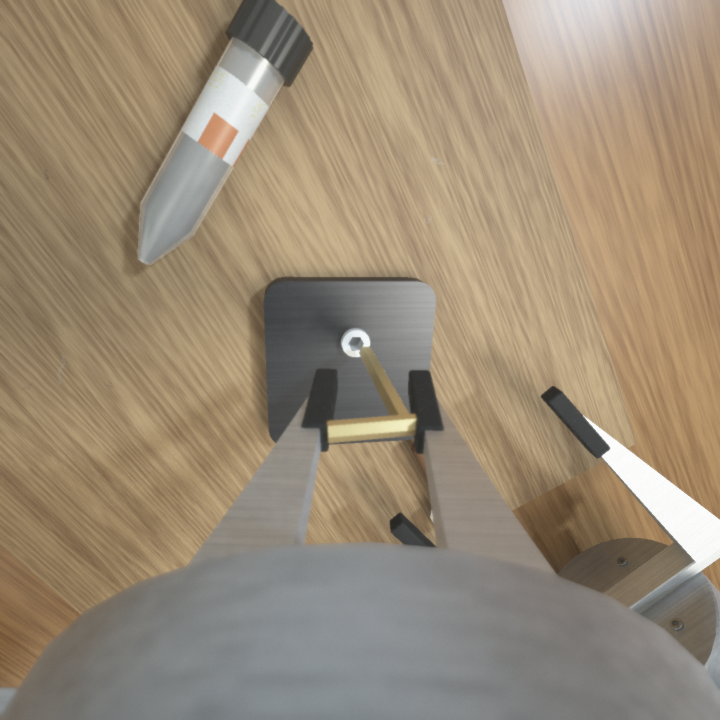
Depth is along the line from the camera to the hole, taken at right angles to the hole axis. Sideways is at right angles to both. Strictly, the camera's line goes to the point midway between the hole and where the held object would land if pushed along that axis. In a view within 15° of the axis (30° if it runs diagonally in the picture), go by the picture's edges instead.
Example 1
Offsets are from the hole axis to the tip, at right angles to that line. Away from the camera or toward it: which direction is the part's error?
Away from the camera.
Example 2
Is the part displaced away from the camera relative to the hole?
Yes
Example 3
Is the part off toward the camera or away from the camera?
away from the camera
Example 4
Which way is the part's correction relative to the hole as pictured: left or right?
Left
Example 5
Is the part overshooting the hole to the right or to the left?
right
